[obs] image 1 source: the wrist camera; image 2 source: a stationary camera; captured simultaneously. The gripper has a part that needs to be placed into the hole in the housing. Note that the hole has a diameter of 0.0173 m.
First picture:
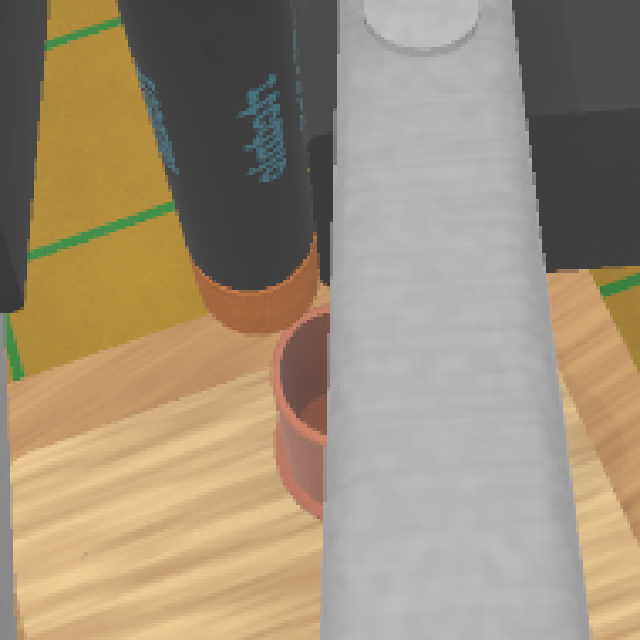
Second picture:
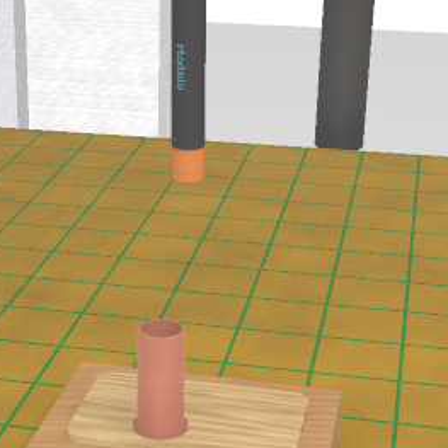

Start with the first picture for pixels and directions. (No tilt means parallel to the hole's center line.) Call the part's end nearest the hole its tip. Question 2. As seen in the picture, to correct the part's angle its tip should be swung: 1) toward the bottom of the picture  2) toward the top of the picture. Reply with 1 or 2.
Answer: 2
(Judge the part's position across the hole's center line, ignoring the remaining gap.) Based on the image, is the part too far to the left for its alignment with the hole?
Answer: Yes
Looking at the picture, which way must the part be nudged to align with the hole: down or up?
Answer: Up
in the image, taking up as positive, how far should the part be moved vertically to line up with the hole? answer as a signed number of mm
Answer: +6.6 mm
